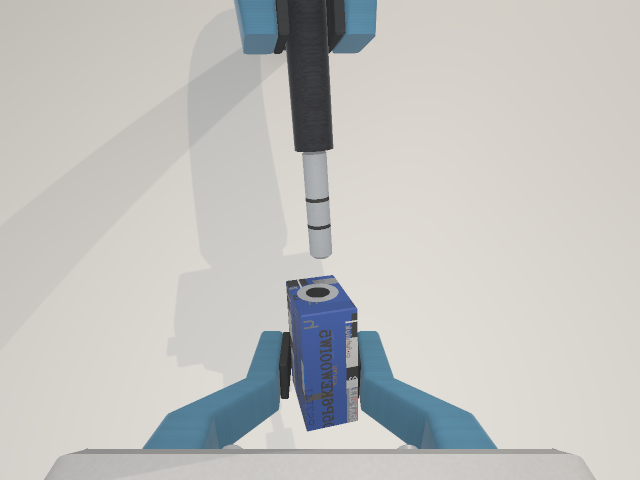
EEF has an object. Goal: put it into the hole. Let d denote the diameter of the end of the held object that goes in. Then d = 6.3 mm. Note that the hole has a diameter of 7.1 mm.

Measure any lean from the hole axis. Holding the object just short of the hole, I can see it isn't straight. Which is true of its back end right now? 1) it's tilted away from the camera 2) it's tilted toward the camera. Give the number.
2
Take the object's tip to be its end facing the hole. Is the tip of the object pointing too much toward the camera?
No
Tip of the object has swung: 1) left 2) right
2
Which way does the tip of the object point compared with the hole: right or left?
Right
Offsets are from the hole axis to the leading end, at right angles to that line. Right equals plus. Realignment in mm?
-1.4 mm
